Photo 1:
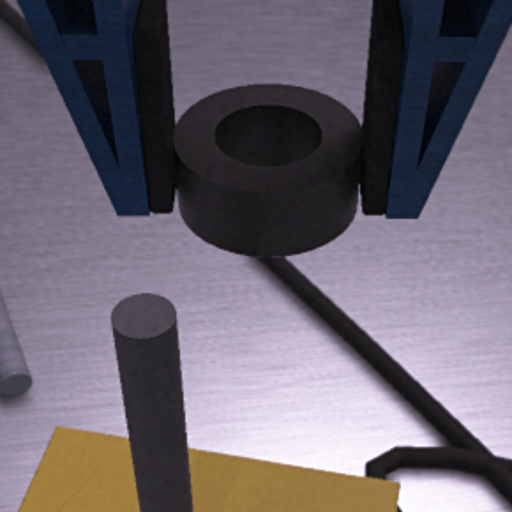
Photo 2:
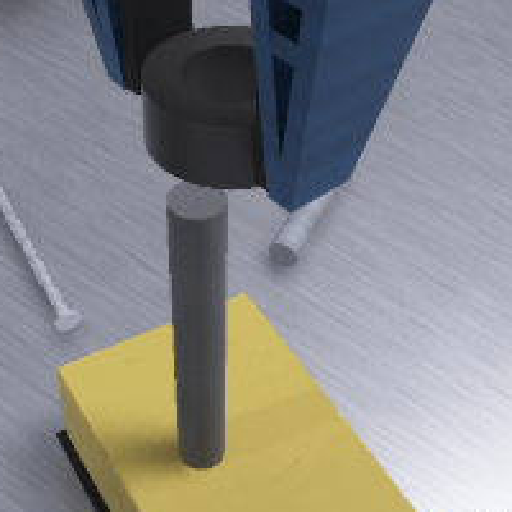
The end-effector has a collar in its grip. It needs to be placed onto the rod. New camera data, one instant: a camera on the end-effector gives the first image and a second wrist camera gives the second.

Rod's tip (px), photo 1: (143, 315)
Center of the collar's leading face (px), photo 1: (267, 201)
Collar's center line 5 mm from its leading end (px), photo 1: (268, 155)
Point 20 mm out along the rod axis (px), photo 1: (126, 166)
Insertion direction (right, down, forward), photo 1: [0.01, 0.68, 0.74]
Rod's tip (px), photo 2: (196, 198)
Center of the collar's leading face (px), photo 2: (231, 135)
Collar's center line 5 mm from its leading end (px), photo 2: (232, 92)
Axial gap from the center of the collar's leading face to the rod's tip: 21.0 mm
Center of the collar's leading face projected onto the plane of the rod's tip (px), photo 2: (229, 289)
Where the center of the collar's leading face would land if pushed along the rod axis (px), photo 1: (267, 359)
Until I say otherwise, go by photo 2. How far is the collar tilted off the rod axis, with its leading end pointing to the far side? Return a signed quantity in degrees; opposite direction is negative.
0
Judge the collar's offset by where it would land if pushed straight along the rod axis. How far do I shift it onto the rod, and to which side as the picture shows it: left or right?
3.7 mm to the left
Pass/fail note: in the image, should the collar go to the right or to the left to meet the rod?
To the left
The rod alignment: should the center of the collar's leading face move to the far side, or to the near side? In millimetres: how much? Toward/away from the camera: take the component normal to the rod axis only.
Far side, 15.1 mm
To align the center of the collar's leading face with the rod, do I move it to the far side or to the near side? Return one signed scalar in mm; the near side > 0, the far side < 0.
-15.1
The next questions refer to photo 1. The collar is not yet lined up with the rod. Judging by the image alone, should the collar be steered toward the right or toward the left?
Toward the left
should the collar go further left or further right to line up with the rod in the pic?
further left
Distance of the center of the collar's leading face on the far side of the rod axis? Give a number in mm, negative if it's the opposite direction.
-8.0
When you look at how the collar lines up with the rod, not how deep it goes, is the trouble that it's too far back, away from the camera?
No
